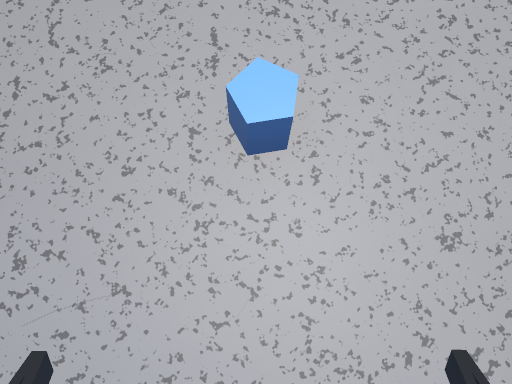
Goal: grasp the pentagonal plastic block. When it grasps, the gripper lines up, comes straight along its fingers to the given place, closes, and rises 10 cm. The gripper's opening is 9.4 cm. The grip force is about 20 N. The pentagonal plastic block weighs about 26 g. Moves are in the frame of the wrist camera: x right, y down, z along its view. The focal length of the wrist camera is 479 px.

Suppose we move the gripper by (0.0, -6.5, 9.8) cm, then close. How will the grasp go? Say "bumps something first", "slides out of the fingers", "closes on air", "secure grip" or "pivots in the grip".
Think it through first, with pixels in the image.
Open fingertips: (146, 134) and (360, 134)
Their height above the table: 3.8 cm
Way in: clear.
Between the pads: nothing. They close 0.3 cm short of it.
Answer: closes on air

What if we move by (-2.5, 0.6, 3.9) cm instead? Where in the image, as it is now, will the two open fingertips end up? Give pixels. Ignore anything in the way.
(22, 337) and (319, 337)

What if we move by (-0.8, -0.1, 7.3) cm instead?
(110, 291) and (352, 291)

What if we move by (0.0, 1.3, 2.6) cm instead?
(88, 376) and (412, 374)
